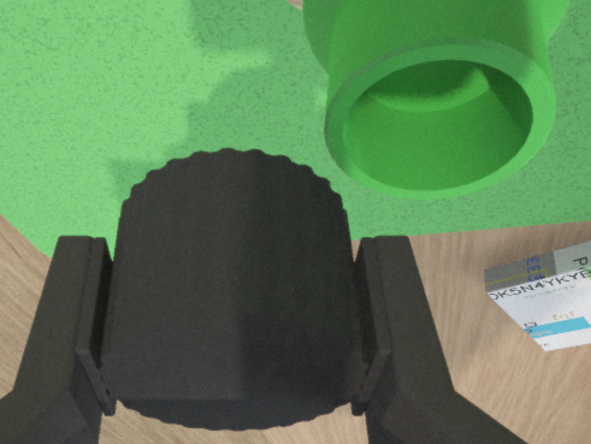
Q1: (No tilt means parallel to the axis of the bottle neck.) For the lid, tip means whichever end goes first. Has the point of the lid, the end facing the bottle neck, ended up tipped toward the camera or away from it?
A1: Away from it
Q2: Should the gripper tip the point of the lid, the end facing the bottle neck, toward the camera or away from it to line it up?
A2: Toward the camera
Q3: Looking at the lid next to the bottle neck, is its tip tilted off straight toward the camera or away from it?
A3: Its tip is tilted off away from the camera.
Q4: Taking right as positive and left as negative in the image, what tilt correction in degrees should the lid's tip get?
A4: 8°
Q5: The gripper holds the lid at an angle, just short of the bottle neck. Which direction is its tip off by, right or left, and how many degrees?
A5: Left, 8 degrees
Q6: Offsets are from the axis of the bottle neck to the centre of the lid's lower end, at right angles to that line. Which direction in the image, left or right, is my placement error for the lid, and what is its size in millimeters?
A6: Left, 30.9 mm
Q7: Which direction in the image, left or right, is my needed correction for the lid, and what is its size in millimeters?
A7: Right, 30.9 mm
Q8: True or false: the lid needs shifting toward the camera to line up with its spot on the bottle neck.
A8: True
